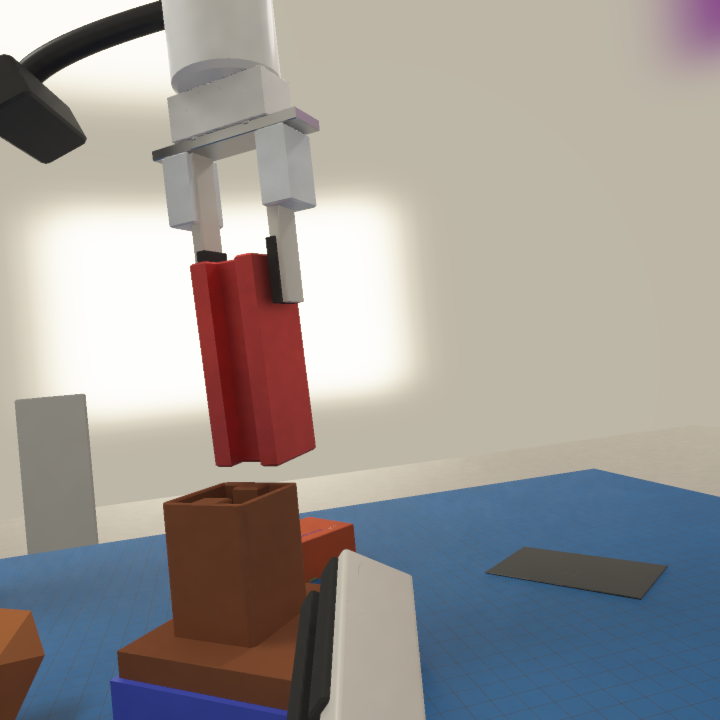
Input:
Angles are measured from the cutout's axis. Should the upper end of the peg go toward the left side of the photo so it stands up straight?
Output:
No

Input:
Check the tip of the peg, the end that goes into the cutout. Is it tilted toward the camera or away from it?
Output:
Away from it

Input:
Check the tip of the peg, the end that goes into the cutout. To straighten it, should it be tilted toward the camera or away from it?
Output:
Toward the camera

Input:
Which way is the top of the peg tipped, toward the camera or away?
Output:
toward

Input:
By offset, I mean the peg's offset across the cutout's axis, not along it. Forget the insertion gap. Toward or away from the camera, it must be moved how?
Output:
Toward the camera

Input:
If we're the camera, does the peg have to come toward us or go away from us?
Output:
toward us

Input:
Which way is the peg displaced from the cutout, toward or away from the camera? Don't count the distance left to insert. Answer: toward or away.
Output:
away

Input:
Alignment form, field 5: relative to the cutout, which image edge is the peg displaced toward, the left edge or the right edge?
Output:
Right edge

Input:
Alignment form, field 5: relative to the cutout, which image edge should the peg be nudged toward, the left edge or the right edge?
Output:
Left edge

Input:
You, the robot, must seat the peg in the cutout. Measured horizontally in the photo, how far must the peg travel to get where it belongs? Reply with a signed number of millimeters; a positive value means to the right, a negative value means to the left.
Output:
-19.8 mm
